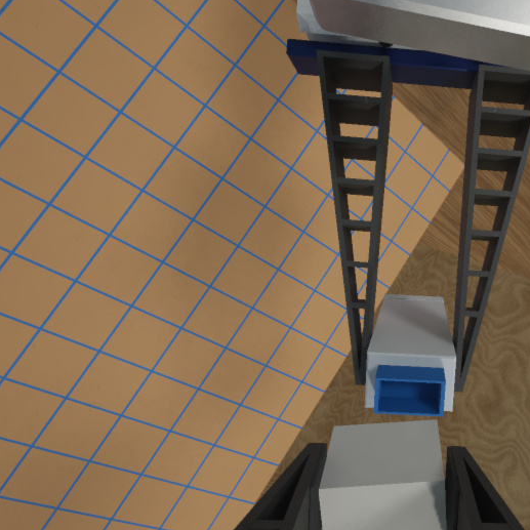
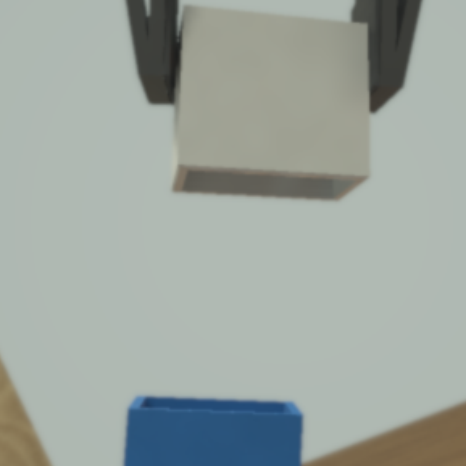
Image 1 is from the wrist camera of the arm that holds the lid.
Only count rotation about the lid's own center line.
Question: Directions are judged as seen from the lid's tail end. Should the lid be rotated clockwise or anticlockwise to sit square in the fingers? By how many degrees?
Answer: 6° clockwise
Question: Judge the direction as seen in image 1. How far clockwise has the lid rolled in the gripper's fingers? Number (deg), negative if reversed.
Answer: -6
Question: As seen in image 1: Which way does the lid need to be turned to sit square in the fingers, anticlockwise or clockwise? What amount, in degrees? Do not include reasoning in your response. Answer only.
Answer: 6° clockwise
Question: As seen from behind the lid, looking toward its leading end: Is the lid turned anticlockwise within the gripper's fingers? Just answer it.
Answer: yes
